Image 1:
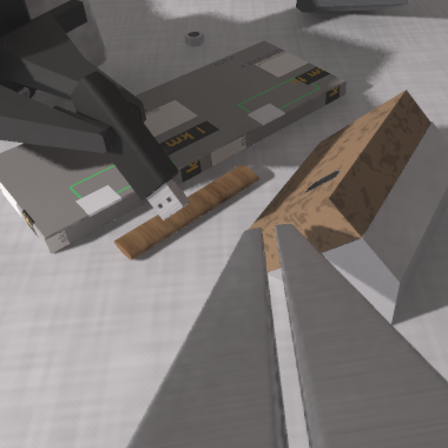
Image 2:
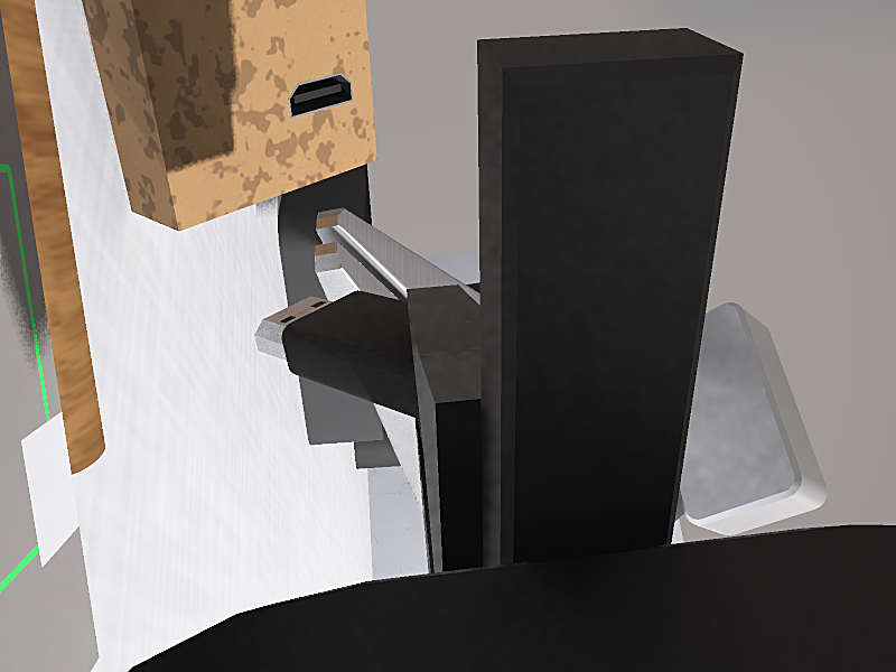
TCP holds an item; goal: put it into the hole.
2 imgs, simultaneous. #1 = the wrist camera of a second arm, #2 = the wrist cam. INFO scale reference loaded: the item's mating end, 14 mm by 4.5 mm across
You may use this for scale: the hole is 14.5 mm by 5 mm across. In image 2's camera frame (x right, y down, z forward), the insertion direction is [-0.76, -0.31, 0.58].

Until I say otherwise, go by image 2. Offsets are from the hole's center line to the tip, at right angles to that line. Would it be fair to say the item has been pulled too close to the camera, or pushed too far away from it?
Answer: pulled
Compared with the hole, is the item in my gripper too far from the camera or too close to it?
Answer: It's too close to the camera.
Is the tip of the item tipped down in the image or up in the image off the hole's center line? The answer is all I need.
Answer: Down
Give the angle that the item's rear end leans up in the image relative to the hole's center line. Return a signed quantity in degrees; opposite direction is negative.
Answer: 6.5
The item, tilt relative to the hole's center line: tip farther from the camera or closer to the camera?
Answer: Farther
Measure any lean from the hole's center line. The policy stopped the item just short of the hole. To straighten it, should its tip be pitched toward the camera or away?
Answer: Its tip should be pitched toward the camera.
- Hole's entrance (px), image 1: (323, 180)
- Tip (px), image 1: (178, 210)
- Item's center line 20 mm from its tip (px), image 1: (138, 157)
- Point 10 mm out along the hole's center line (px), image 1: (302, 156)
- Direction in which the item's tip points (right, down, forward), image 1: [0.58, 0.81, 0.14]
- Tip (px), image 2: (289, 320)
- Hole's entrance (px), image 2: (321, 94)
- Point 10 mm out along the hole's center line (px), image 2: (359, 102)
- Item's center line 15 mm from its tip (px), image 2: (352, 338)
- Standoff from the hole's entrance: 22 mm
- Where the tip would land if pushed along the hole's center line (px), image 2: (208, 282)
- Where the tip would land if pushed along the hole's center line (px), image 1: (225, 261)
